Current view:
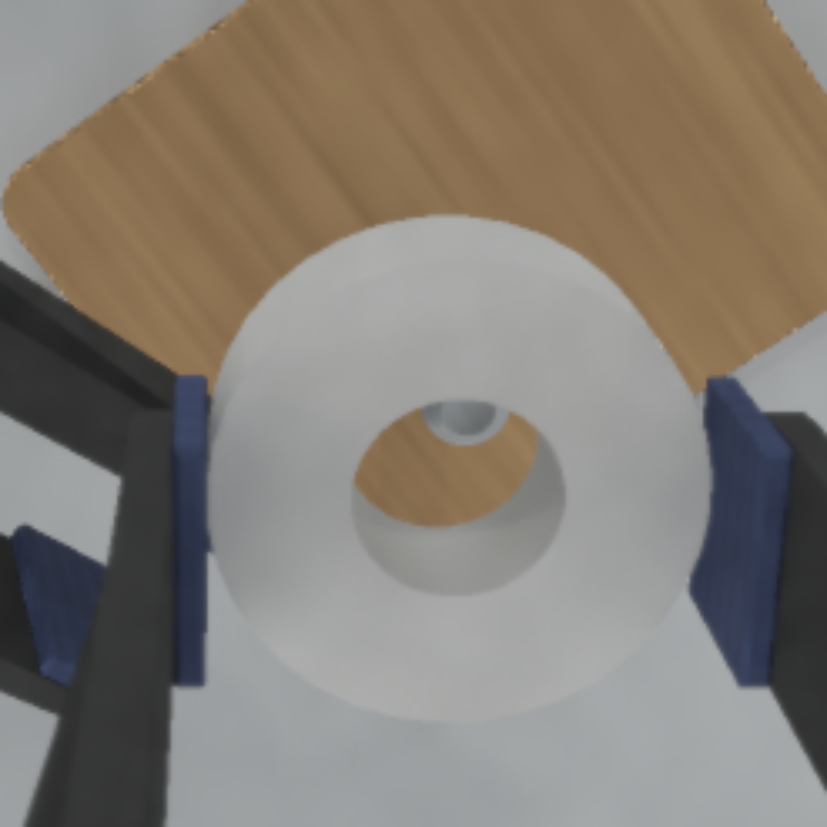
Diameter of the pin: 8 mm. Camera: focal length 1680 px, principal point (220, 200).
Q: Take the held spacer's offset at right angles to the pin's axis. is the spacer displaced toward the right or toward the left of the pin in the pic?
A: toward the left
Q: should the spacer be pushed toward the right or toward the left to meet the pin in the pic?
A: toward the right
